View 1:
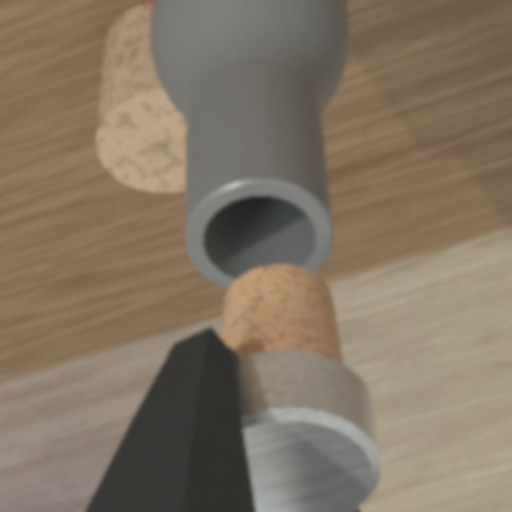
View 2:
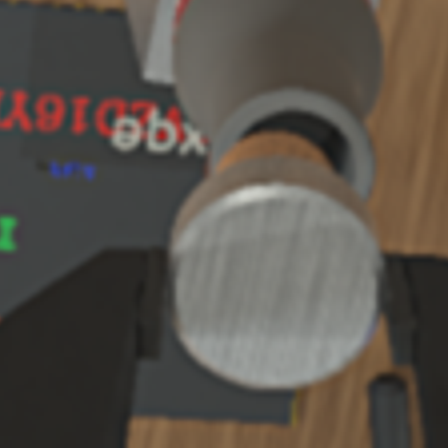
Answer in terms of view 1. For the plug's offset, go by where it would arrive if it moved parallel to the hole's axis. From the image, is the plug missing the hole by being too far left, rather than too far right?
No
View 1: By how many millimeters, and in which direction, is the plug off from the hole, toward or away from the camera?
4.6 mm toward the camera
